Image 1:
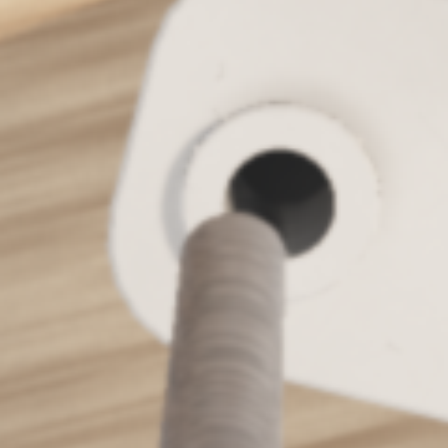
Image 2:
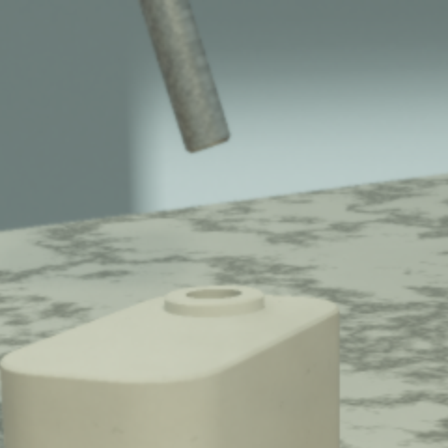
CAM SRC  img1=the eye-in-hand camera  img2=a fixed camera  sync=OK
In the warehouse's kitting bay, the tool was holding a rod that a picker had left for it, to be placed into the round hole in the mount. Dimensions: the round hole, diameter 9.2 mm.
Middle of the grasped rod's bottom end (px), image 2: [209, 147]
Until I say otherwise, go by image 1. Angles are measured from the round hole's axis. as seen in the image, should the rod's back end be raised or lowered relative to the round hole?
it should be raised.
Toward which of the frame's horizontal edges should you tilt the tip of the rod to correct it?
Toward the bottom edge
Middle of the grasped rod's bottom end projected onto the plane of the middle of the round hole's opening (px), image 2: [212, 290]
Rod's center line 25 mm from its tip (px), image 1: [221, 425]
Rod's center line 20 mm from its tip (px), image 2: [171, 25]
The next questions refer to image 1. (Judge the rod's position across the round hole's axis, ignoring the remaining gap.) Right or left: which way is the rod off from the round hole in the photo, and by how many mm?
Left, 2.9 mm
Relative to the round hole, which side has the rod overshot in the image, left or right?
Left
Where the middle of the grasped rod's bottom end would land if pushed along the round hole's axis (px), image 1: [243, 213]
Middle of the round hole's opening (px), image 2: [213, 293]
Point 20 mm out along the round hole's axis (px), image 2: [211, 169]
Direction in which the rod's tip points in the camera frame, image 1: [-0.05, -0.34, 0.94]
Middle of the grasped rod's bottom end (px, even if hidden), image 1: [233, 256]
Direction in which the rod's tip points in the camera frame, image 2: [0.32, 0.93, 0.18]
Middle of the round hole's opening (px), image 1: [279, 204]
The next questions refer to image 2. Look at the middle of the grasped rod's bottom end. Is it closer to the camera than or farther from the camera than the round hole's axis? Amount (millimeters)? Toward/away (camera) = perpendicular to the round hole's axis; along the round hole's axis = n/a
Farther, 3.0 mm
